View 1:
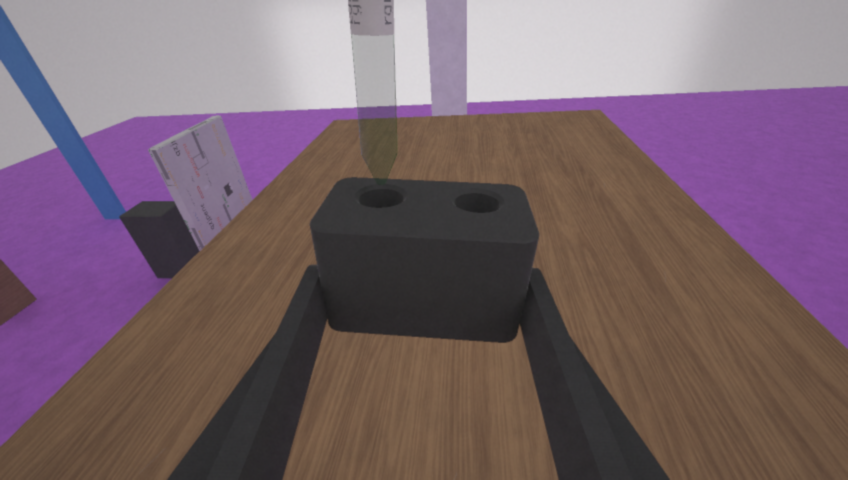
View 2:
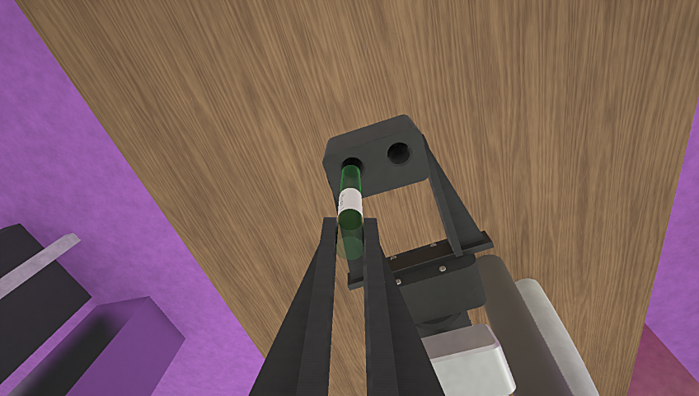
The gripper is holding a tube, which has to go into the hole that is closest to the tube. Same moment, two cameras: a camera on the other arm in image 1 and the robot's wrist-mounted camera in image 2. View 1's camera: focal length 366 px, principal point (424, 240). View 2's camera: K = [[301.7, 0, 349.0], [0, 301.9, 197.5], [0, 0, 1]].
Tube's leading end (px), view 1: (381, 183)
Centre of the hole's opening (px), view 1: (381, 195)
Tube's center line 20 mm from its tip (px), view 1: (377, 110)
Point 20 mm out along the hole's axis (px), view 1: (377, 123)
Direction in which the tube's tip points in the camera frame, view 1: [-0.01, 0.83, 0.55]
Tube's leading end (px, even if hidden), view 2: (350, 167)
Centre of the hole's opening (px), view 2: (352, 168)
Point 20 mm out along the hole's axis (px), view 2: (352, 183)
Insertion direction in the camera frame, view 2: [0.01, -0.46, 0.89]
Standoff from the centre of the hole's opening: 3 mm
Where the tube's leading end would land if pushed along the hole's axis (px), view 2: (350, 165)
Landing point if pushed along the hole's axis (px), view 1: (381, 192)
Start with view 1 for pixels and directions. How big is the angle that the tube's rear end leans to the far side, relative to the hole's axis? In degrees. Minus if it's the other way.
0
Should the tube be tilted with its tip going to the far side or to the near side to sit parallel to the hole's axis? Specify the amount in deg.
0°
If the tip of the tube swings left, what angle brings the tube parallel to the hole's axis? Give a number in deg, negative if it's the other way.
0
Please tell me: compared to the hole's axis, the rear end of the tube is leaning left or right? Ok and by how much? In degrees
0°
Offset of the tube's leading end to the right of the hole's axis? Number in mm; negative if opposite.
0
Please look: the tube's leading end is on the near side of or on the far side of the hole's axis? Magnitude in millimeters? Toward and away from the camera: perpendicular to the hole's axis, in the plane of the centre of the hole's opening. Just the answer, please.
2 mm to the far side
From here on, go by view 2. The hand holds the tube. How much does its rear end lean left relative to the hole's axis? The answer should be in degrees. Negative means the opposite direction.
0
